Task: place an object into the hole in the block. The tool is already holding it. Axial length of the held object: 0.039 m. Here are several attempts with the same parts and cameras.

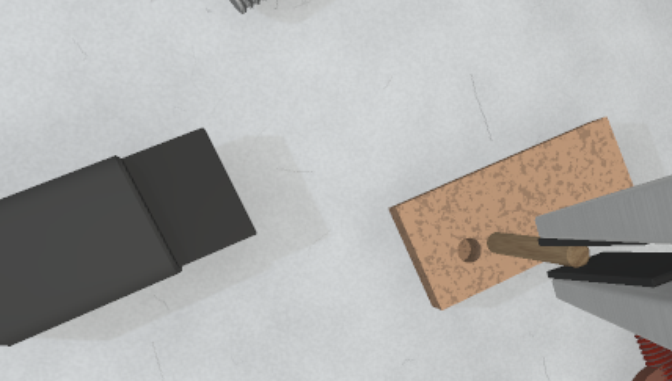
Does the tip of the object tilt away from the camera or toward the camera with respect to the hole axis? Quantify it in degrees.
Toward, 6°
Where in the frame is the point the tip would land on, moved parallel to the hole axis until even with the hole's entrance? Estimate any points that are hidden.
[488, 242]

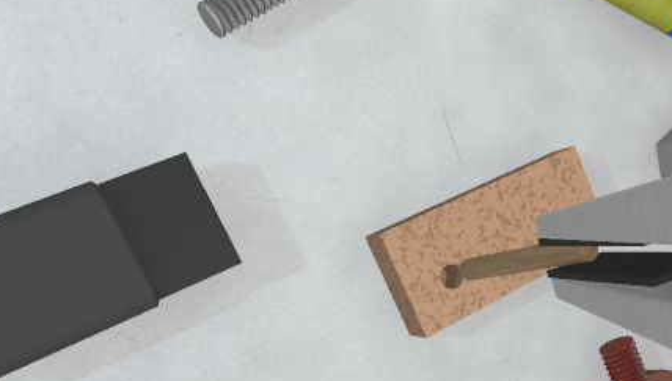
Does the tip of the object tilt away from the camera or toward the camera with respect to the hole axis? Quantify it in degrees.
Toward, 10°
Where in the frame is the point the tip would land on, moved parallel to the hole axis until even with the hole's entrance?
[449, 270]

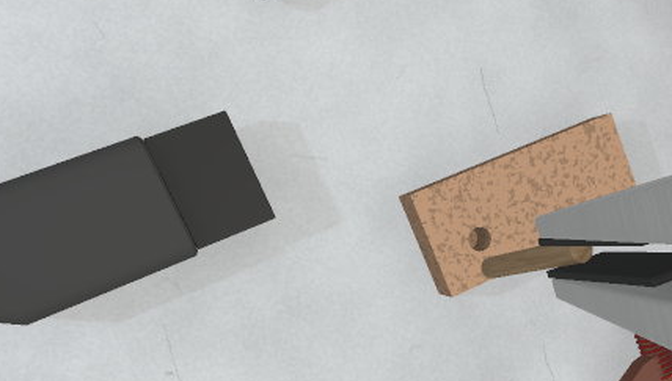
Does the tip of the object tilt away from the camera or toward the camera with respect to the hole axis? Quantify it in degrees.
Toward, 4°
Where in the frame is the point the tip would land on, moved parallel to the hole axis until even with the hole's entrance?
[474, 266]

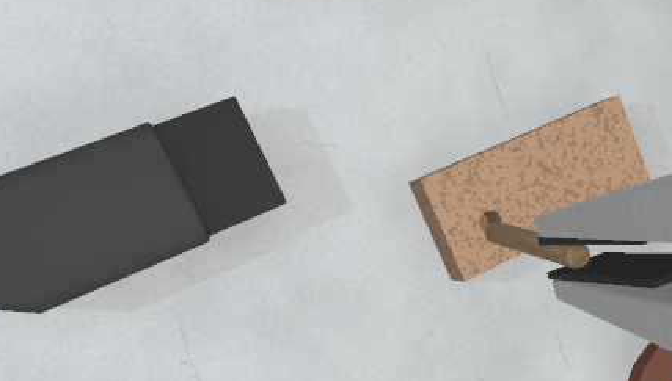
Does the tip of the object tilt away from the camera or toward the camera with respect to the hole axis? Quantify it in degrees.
Toward, 2°
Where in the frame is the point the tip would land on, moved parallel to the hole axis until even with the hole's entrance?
[481, 232]

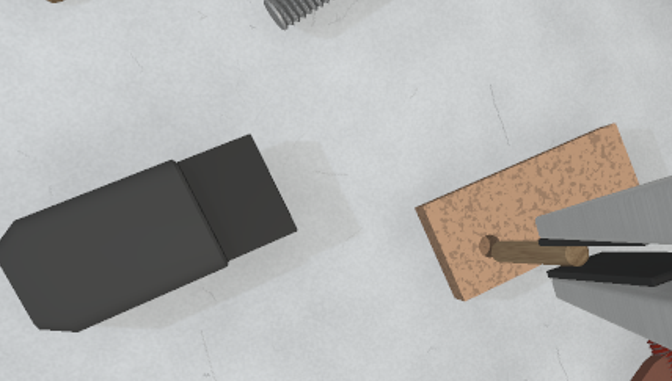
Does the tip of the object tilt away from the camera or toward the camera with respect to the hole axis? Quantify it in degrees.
Toward, 4°
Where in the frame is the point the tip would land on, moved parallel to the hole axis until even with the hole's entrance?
[477, 250]
